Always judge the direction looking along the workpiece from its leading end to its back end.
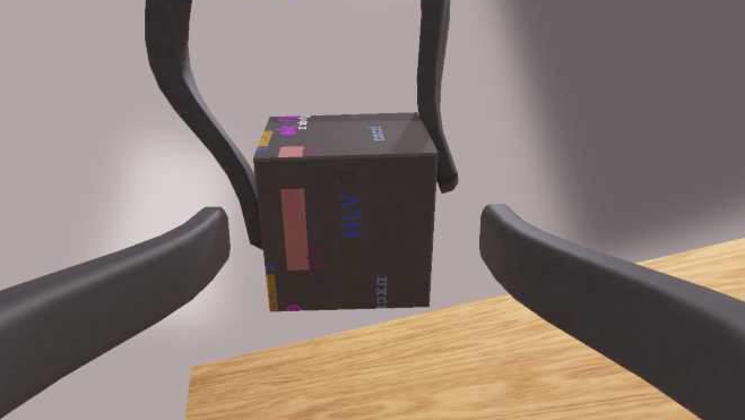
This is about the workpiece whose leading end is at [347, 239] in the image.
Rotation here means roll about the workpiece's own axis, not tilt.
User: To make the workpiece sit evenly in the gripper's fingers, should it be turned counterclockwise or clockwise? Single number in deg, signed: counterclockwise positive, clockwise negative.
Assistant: +18
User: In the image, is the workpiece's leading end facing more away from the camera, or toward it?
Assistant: toward
